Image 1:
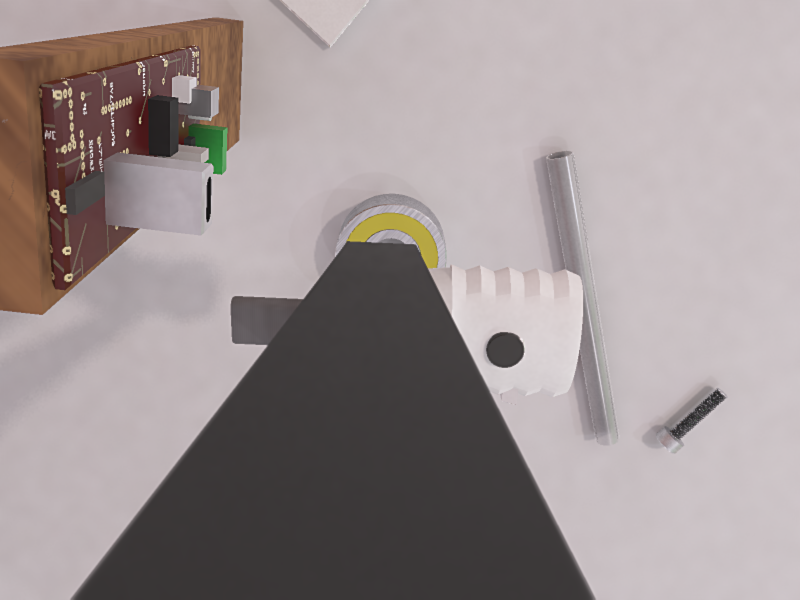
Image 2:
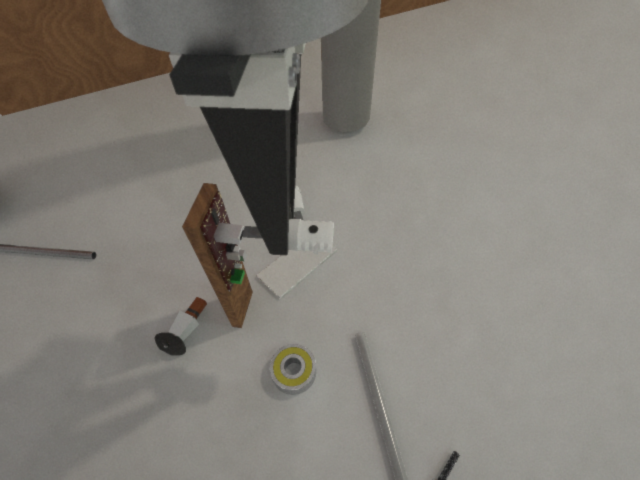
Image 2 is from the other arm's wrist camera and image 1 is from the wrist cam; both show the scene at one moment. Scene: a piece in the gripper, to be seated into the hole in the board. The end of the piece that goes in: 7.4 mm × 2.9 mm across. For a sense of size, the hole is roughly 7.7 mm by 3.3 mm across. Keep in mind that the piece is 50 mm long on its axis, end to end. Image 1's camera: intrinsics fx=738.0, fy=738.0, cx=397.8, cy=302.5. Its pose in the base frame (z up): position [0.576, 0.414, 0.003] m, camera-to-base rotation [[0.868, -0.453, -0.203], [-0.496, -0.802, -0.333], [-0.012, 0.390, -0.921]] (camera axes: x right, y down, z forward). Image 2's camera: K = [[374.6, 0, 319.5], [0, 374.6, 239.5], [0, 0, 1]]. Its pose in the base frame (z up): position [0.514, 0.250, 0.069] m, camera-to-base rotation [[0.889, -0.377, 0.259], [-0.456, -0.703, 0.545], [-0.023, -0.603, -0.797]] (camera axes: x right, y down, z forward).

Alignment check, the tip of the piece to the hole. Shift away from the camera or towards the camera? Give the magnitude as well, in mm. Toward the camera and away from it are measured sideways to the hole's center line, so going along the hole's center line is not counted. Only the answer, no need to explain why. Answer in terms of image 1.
14.4 mm away
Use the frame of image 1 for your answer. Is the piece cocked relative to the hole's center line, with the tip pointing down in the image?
yes
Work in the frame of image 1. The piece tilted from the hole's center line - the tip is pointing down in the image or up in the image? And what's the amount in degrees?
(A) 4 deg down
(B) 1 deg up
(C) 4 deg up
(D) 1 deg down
A
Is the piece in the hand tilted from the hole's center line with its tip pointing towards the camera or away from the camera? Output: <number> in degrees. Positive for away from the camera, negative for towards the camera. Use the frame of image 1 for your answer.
1
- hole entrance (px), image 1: [208, 199]
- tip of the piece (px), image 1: [233, 319]
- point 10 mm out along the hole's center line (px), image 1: [268, 206]
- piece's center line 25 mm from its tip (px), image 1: [402, 327]
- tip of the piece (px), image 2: [244, 231]
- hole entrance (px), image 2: [241, 235]
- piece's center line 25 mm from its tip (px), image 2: [287, 234]
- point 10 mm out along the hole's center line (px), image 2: [257, 236]
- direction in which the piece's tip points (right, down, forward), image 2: [-1.00, -0.06, 0.07]
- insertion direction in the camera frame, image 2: [-0.99, -0.12, 0.12]
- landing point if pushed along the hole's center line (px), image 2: [229, 229]
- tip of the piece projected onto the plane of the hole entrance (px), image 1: [173, 313]
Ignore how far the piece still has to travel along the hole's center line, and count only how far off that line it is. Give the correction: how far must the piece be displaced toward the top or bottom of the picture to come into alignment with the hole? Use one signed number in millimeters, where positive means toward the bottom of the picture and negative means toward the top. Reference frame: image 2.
+2.2 mm
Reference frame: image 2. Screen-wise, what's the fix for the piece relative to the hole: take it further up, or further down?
Take it further down on the screen.
